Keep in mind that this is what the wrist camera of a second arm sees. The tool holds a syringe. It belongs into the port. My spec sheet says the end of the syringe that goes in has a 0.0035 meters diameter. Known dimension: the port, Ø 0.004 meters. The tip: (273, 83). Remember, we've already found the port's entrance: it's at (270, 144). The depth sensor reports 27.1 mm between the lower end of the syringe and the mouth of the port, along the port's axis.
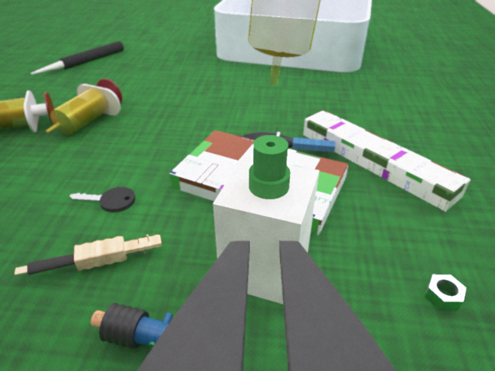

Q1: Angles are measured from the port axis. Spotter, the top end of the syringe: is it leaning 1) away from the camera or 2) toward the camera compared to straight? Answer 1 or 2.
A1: 2
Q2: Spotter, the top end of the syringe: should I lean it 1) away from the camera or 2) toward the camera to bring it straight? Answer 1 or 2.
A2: 1
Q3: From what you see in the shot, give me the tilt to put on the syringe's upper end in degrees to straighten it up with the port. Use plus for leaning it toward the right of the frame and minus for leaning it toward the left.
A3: -5°
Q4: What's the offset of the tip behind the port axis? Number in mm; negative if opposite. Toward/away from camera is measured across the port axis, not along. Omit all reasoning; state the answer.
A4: +2.0
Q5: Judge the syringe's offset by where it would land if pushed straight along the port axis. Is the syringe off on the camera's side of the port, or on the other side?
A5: the other side
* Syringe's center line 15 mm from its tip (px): (279, 46)
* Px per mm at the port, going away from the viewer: 1.3
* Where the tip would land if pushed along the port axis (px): (271, 141)
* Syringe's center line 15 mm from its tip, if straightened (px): (275, 44)
